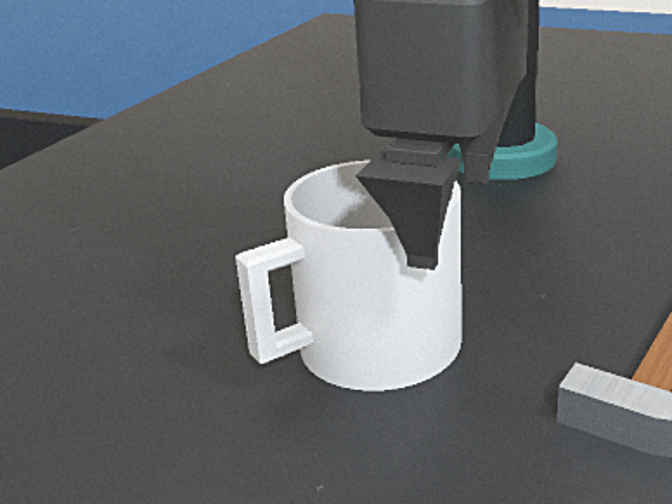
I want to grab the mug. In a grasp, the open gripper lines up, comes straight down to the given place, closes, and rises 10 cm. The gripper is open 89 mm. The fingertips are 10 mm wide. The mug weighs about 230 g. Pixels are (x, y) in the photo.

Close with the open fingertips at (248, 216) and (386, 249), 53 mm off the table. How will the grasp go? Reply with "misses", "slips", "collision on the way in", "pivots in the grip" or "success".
success
